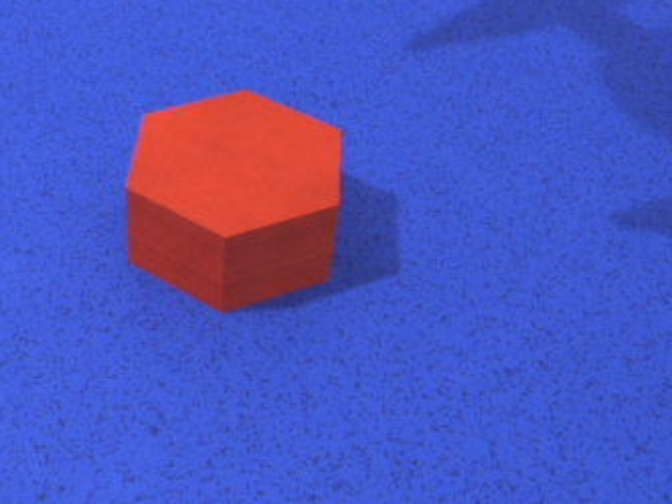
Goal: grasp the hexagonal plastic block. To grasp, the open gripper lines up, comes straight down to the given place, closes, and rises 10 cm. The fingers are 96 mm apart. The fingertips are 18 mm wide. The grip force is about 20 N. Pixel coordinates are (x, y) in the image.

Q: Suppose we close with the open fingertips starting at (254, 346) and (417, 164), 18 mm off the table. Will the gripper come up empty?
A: Yes.
